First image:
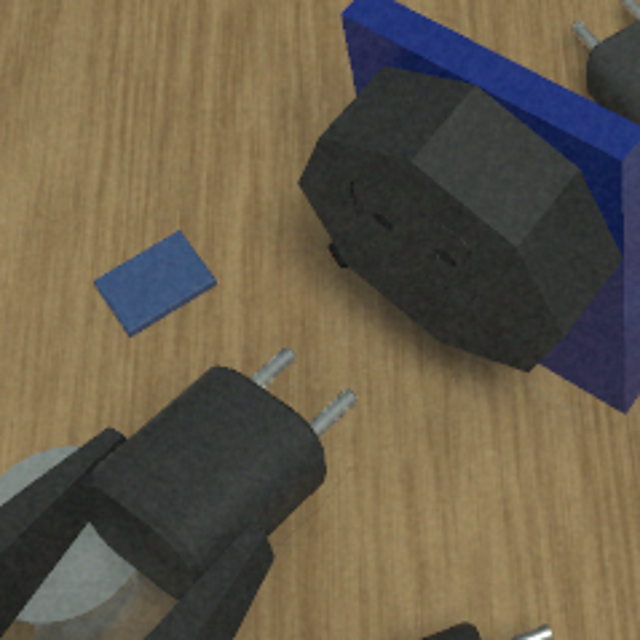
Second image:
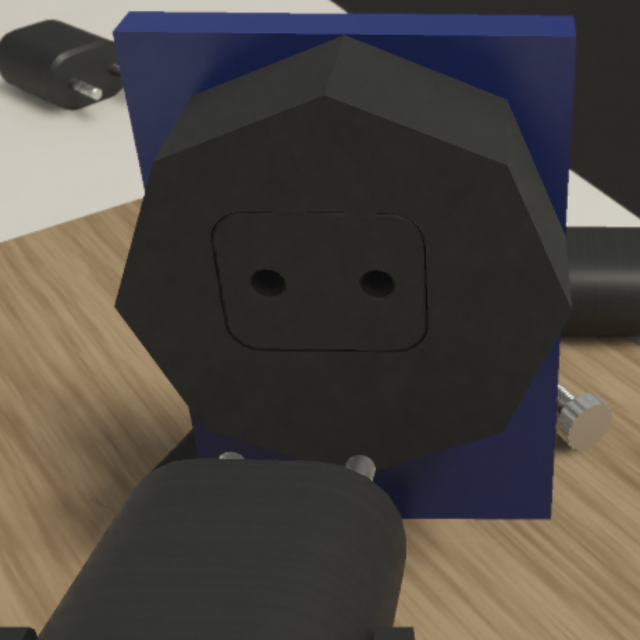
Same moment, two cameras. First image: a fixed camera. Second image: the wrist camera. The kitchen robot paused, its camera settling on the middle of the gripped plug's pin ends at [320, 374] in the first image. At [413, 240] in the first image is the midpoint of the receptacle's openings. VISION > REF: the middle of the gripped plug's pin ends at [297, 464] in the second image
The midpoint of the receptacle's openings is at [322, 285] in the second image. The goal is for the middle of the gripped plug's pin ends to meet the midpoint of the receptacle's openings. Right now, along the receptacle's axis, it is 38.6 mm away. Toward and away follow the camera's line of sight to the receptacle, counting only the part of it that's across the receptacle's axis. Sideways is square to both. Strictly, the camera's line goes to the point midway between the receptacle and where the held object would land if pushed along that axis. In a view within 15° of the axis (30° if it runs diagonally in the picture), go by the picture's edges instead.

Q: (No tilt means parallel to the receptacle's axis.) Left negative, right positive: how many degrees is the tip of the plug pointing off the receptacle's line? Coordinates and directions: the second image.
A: 5°
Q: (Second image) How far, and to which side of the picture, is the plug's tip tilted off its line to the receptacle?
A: 5° to the right
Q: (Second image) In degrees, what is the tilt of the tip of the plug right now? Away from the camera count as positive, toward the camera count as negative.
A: +10°
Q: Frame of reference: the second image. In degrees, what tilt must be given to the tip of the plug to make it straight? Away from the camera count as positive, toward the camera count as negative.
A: -10°
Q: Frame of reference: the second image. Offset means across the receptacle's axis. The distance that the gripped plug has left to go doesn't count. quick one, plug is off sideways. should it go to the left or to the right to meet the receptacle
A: to the left
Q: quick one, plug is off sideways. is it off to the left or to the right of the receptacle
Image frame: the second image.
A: to the right
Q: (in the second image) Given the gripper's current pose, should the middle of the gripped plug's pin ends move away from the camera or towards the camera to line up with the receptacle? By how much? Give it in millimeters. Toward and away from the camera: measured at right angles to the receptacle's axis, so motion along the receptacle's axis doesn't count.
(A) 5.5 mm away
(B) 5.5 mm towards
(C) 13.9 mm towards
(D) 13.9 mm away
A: B
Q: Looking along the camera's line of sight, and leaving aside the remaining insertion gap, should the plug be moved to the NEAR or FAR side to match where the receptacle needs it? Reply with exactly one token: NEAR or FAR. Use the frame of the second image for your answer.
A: NEAR
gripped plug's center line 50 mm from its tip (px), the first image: [166, 517]
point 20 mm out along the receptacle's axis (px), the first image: [362, 300]
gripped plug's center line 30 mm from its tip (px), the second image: [243, 595]
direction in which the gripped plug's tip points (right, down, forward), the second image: [0.04, -0.40, 0.92]
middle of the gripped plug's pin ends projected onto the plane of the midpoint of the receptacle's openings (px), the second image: [331, 313]
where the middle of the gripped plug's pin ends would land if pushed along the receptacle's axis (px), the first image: [419, 255]
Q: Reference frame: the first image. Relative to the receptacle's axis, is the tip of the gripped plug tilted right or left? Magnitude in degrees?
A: right, 7°
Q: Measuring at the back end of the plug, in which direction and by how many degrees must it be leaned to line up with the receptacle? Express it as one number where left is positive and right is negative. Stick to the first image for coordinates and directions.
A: -7°
